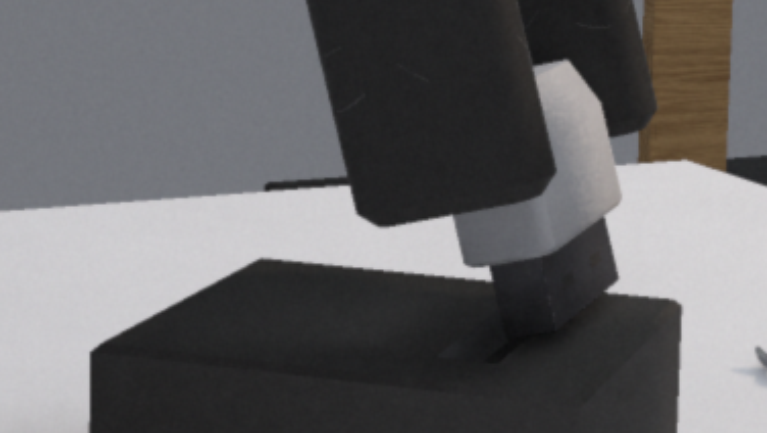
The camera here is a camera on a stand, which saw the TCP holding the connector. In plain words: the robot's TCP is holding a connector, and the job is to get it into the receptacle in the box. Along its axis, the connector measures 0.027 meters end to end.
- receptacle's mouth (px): (501, 332)
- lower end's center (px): (565, 309)
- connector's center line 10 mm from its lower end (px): (545, 224)
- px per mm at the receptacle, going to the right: 9.0
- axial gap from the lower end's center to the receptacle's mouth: 1 mm
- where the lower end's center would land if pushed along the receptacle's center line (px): (564, 319)
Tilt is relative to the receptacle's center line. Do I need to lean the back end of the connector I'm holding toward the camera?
Yes.
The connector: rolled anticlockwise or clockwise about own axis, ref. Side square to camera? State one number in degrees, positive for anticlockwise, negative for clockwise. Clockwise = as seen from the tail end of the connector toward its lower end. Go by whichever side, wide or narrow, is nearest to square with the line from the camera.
-20.0
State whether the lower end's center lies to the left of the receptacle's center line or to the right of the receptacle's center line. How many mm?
7 mm right
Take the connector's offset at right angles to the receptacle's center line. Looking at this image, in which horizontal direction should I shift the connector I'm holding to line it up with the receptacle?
To the left.
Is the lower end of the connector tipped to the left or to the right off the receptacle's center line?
right
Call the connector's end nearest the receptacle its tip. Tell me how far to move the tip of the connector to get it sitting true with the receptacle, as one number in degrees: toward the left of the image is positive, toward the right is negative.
15.0°
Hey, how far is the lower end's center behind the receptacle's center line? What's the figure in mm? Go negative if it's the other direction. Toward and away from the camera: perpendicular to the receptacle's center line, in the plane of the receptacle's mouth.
7
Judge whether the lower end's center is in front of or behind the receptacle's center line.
behind
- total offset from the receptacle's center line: 10 mm
